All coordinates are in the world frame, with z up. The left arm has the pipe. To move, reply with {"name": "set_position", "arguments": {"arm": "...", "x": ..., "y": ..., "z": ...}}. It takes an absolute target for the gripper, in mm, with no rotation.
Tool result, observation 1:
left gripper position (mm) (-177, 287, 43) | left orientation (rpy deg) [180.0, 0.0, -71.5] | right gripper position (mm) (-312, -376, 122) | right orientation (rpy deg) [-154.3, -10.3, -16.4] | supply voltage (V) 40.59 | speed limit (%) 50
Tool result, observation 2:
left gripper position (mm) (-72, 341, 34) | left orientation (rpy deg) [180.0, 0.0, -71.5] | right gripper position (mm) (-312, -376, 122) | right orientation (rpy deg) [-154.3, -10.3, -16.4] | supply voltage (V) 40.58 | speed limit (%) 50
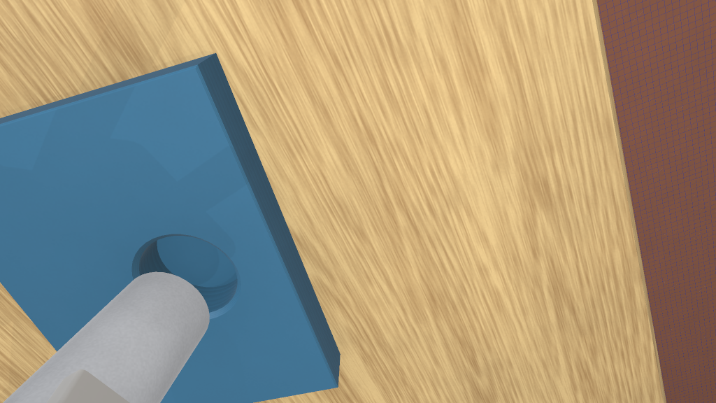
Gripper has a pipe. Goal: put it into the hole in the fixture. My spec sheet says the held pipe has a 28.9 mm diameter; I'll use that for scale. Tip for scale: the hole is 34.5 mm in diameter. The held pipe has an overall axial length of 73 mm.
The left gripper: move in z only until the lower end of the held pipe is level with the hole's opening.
{"name": "set_position", "arguments": {"arm": "left", "x": -72, "y": 341, "z": 21}}

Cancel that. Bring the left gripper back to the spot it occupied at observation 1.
{"name": "set_position", "arguments": {"arm": "left", "x": -177, "y": 287, "z": 43}}
